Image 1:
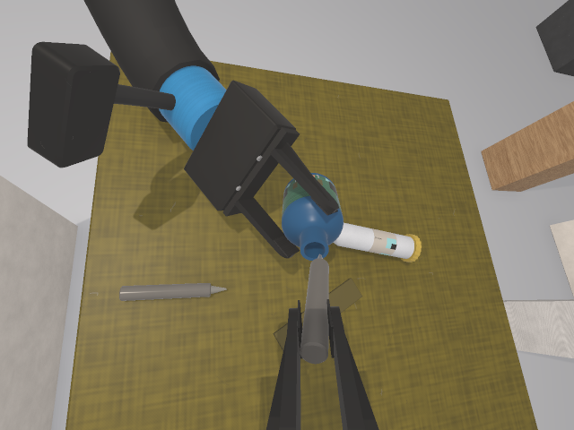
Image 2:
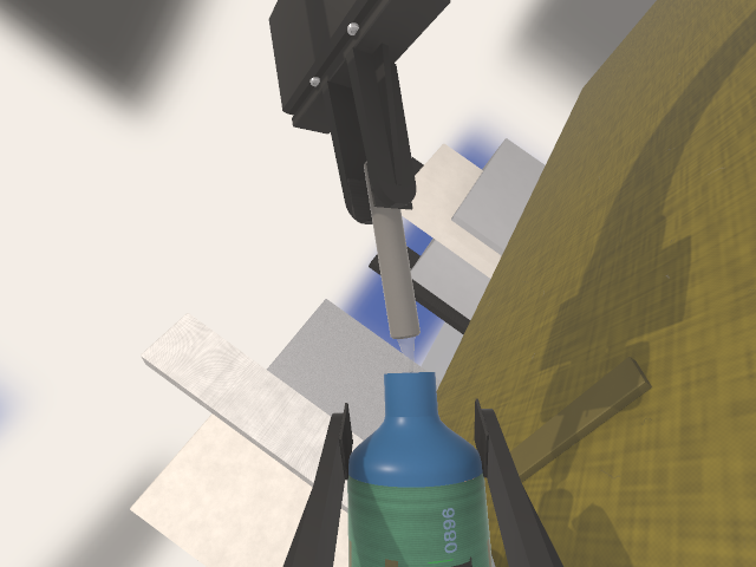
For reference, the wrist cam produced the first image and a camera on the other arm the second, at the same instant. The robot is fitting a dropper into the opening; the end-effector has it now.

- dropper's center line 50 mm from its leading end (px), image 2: (393, 259)
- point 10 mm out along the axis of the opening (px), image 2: (408, 348)
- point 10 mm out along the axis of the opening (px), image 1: (315, 259)
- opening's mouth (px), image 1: (314, 250)
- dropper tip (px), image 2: (411, 372)
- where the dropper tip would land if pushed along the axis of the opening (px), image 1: (320, 254)
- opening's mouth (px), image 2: (409, 372)

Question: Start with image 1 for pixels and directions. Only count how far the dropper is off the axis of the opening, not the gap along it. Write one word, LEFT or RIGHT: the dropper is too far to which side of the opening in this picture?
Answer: RIGHT
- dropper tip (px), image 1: (320, 255)
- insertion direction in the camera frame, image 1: [0.03, -0.55, 0.83]
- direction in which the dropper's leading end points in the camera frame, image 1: [0.14, -0.36, 0.92]

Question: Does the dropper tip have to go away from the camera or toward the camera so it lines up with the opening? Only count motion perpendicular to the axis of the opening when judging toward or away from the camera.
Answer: toward

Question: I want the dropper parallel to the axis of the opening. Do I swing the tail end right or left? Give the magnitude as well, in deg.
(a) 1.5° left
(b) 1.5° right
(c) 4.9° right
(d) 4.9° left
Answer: c

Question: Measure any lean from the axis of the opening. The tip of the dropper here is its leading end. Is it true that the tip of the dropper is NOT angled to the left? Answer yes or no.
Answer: yes
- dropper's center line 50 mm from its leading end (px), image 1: (317, 295)
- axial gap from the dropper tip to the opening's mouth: 0.3 mm
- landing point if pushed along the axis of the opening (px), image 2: (411, 372)

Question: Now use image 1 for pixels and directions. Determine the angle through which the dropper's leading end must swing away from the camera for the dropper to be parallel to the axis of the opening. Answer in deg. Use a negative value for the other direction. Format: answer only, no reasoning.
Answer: -12.7

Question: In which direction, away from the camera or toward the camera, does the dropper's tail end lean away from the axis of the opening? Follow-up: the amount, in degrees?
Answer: toward, 12.7°
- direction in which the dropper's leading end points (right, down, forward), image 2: [0.15, 0.99, -0.04]

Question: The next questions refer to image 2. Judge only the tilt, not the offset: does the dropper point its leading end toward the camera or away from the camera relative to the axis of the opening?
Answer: away

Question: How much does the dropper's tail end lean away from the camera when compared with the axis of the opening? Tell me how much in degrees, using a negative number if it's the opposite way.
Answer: -12.2

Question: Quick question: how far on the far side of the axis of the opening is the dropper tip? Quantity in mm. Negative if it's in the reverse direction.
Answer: 6.3

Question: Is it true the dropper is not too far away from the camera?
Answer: No
